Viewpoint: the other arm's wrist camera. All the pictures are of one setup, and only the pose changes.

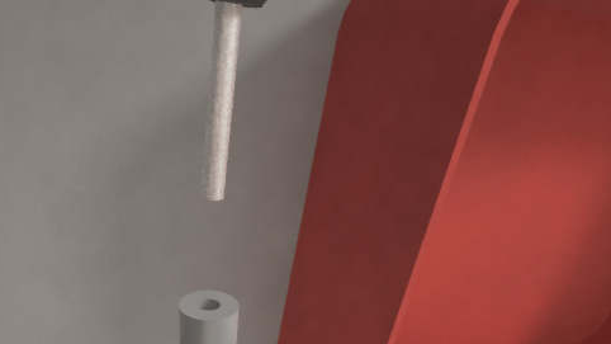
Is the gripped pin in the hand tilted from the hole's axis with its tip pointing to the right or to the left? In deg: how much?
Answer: 3 degrees left
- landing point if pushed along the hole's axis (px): (209,309)
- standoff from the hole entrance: 2.47 cm

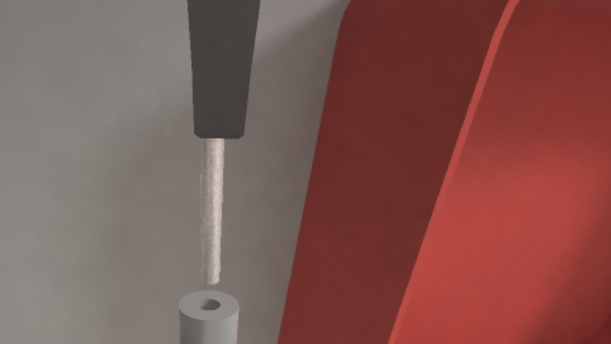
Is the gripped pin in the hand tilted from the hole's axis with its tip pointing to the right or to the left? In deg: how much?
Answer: 0 degrees
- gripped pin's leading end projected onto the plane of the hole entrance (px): (208,304)
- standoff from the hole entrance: 0.61 cm

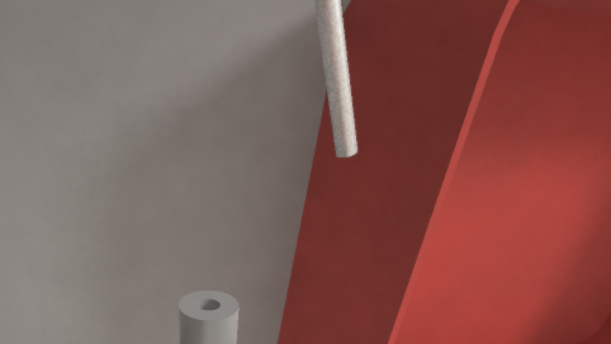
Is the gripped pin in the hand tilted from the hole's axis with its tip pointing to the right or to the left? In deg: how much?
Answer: 18 degrees right
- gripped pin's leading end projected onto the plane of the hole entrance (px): (323,284)
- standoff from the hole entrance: 3.05 cm
